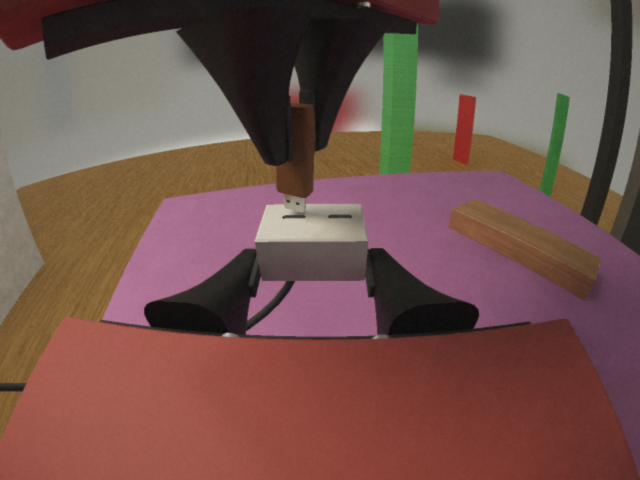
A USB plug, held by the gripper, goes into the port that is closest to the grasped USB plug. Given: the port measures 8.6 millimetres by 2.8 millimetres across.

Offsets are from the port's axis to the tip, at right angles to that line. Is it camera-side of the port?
No.

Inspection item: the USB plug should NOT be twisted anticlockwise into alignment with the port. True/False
False

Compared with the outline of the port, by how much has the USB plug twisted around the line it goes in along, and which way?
Clockwise, 23°.

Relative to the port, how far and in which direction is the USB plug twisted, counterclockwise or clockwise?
It's twisted 23° clockwise.

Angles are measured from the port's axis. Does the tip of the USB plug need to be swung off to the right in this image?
Yes.

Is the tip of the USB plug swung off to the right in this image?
No.

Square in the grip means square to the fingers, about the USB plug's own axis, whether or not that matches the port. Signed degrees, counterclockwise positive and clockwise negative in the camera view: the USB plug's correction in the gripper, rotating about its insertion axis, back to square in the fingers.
-18°

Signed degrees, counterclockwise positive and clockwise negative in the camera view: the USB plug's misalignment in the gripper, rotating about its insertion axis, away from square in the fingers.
18°

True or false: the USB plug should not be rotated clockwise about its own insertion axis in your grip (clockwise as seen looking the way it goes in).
False

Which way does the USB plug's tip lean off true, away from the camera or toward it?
Away

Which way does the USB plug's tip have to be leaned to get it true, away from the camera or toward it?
Toward
